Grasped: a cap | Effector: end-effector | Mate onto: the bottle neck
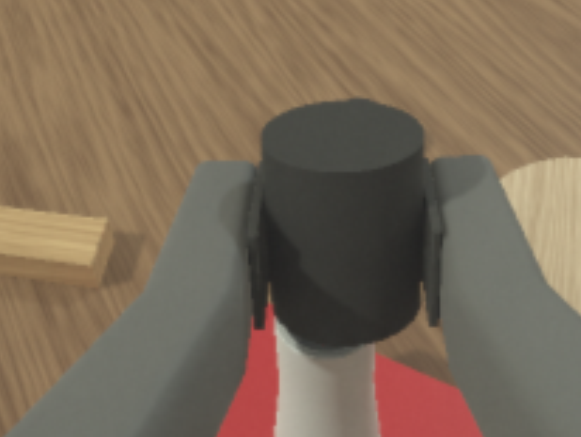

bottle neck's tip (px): (325, 316)
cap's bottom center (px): (346, 301)
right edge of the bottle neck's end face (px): (377, 316)
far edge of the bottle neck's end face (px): (326, 277)
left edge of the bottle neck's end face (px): (274, 316)
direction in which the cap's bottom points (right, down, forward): [0.02, 0.95, 0.30]
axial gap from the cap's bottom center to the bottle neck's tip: 7 mm
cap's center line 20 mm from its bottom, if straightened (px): (347, 199)
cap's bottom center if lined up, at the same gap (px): (325, 284)
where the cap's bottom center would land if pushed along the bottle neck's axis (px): (346, 333)
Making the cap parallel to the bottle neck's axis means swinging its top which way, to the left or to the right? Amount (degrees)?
right, 1°
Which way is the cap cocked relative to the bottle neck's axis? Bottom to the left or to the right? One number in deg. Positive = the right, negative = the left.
+1
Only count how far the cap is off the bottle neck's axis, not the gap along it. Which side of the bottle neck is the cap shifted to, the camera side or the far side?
The camera side, 3 mm.
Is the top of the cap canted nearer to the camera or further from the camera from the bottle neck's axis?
further
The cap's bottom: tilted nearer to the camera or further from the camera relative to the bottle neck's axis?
nearer
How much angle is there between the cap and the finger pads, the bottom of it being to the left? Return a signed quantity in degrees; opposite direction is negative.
0
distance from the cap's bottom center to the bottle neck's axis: 4 mm
